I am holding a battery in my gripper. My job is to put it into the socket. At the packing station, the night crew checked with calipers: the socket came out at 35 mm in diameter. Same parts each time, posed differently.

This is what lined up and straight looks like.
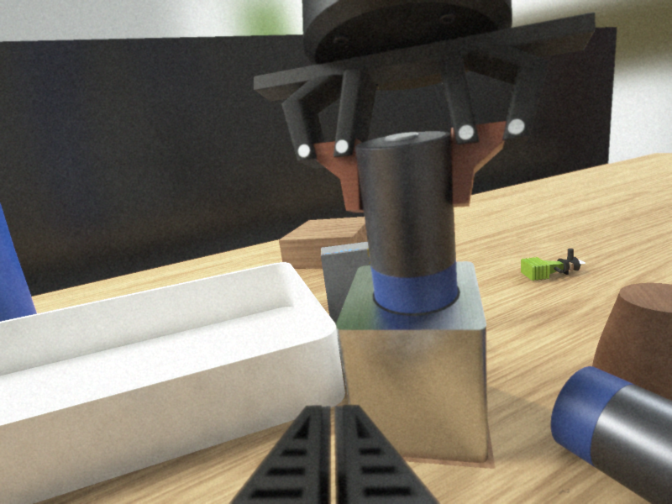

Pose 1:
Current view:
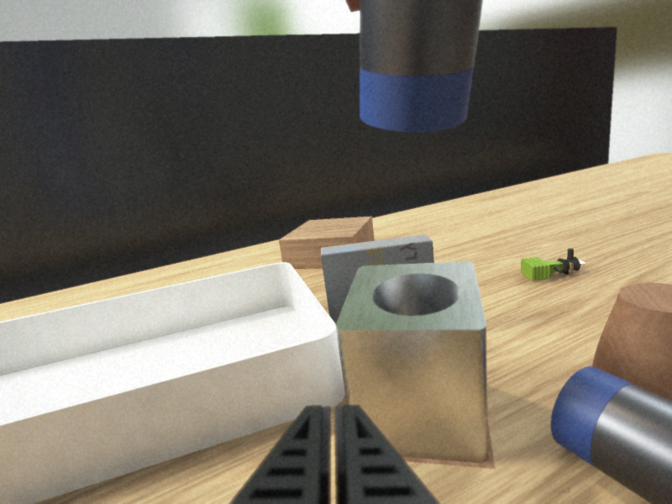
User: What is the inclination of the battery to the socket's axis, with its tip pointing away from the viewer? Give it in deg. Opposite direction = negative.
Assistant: 11

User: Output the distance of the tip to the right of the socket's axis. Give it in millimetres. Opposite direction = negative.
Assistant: 3.9

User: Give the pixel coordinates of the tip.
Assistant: (412, 116)

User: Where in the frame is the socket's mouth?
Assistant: (415, 292)

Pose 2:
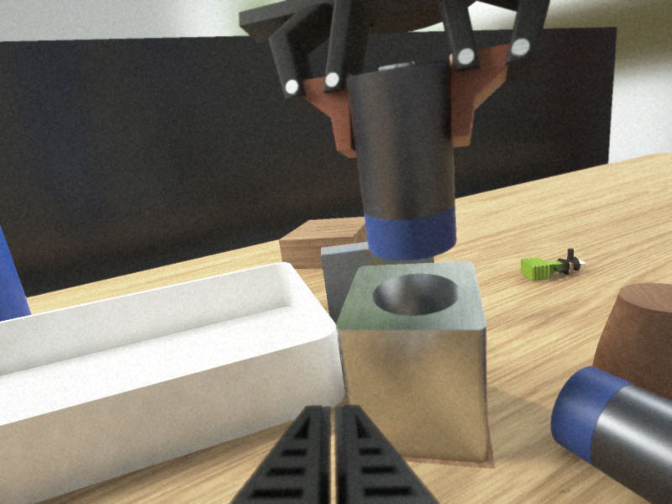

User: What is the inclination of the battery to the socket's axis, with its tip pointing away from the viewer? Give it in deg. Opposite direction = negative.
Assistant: 0

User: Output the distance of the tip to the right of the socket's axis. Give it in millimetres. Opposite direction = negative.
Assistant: 0.3

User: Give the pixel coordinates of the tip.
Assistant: (411, 243)

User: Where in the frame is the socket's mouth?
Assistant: (415, 292)

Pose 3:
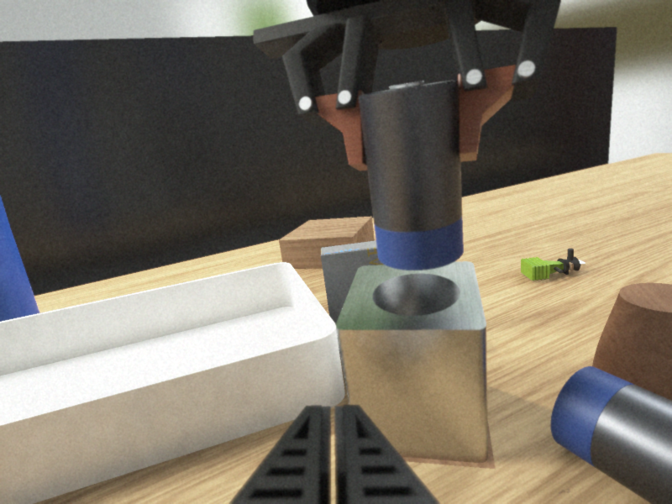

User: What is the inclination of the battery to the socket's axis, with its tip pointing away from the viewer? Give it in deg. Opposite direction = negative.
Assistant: 0

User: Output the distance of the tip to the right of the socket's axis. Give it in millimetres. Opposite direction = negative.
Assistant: 3.1

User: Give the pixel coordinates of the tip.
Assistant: (419, 253)

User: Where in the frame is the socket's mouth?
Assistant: (415, 292)

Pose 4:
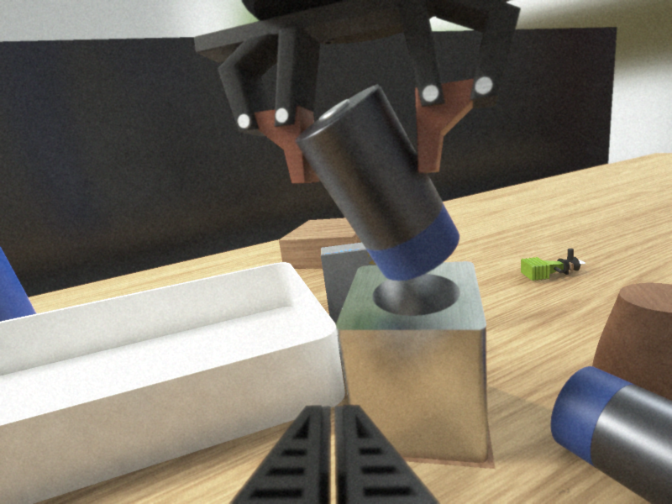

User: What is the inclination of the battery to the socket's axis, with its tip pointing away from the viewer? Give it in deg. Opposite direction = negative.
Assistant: 8

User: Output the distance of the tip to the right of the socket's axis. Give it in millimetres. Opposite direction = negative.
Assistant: 3.0

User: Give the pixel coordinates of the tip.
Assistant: (419, 252)

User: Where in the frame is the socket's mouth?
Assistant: (415, 292)

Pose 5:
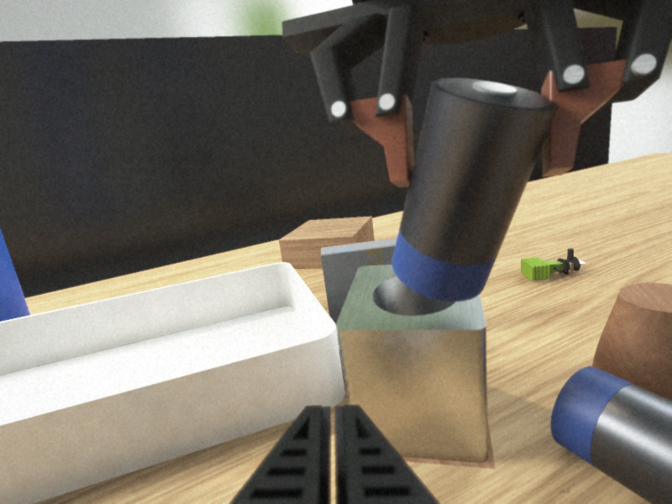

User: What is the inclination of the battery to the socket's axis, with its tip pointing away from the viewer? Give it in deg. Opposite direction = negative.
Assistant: 11

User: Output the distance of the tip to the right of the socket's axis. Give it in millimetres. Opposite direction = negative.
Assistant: 8.9

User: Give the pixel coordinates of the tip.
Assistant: (437, 271)

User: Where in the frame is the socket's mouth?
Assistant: (415, 292)

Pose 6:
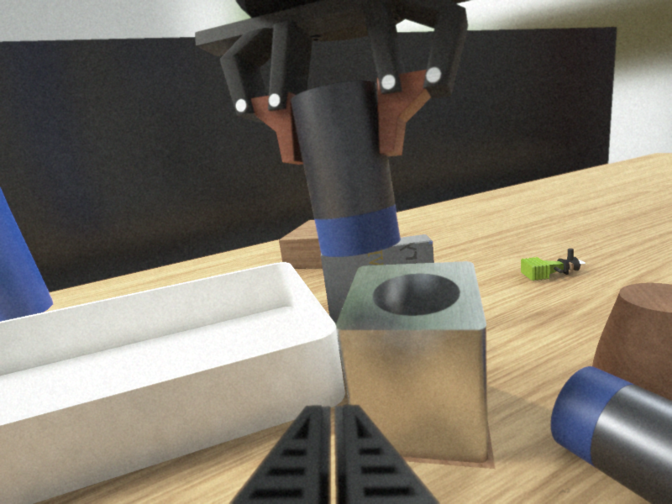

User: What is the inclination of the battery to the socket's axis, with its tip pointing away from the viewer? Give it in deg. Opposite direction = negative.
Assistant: -10

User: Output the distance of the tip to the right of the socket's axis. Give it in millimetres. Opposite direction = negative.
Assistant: -19.9

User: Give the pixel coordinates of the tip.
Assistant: (360, 246)

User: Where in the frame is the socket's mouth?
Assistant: (415, 292)

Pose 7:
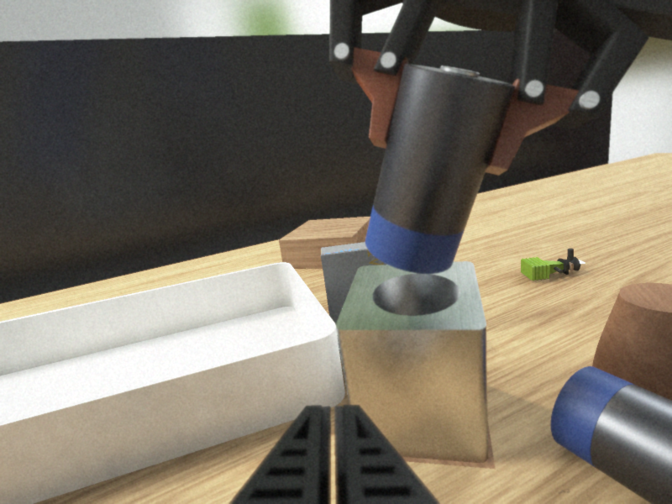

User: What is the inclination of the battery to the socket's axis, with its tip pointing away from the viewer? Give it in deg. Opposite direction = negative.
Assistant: 5

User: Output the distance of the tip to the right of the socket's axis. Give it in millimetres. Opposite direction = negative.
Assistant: -1.2

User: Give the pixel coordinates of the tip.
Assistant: (408, 250)

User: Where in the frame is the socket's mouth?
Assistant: (415, 292)
